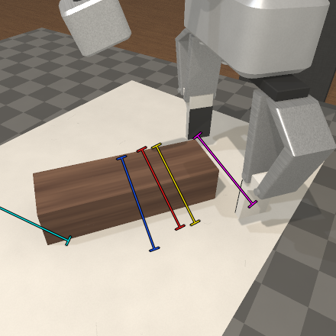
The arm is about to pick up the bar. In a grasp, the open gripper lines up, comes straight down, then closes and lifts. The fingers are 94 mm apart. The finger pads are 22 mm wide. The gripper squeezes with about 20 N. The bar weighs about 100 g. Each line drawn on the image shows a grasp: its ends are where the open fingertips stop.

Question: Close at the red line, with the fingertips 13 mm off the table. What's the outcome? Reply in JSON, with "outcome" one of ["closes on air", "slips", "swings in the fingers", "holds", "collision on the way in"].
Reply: {"outcome": "holds"}
